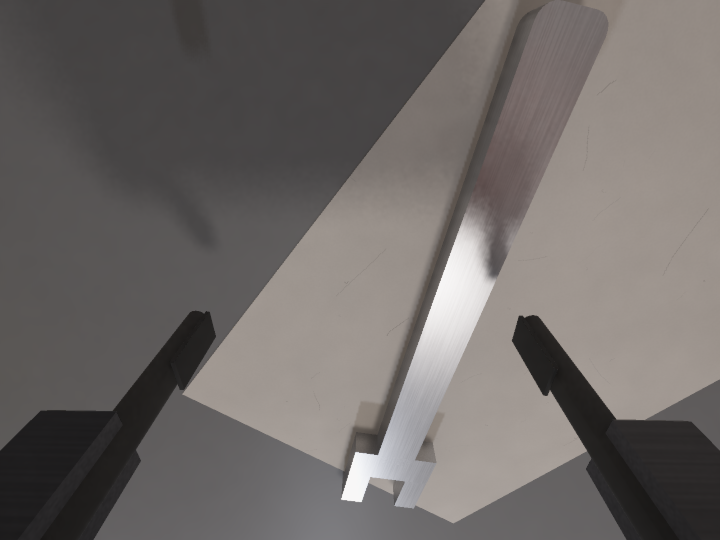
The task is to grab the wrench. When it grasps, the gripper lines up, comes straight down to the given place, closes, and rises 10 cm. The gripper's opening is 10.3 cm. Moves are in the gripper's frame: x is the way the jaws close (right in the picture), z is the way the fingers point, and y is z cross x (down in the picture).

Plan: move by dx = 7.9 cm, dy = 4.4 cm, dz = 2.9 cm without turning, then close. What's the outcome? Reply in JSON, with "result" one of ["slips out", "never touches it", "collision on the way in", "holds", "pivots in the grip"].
{"result": "collision on the way in"}

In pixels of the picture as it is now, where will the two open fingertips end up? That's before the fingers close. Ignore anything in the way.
(420, 362) and (637, 365)

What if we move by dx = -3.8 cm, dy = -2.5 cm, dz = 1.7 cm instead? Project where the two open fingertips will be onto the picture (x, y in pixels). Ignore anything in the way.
(110, 236) and (401, 239)

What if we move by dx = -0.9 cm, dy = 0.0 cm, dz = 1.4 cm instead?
(204, 300) and (475, 303)

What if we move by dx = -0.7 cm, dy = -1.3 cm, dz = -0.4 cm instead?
(178, 300) and (507, 304)
